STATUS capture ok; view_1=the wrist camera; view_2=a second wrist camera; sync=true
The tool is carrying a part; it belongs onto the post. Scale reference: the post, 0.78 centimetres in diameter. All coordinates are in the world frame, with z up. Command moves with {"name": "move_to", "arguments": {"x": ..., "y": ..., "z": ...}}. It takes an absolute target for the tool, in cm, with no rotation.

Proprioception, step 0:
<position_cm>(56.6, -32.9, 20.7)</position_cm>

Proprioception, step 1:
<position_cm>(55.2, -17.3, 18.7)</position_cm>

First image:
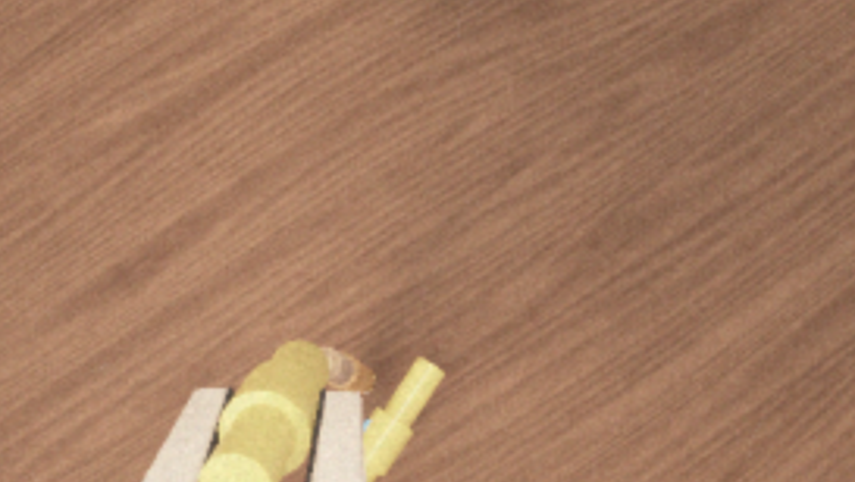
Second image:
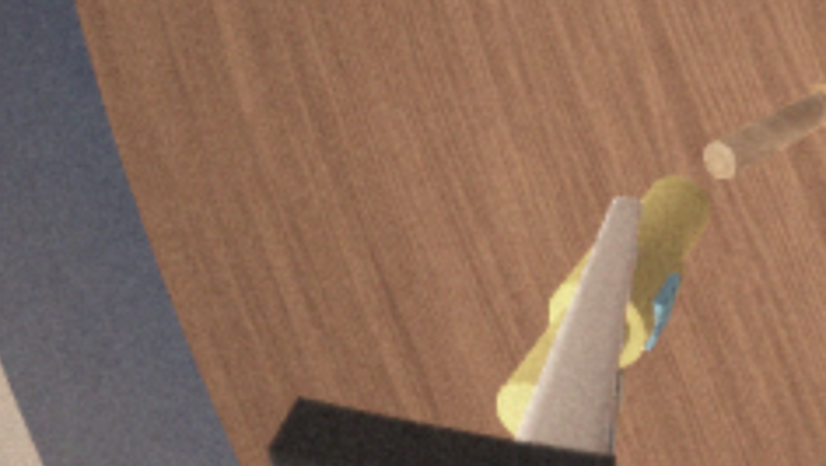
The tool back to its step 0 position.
{"name": "move_to", "arguments": {"x": 56.6, "y": -32.9, "z": 20.7}}
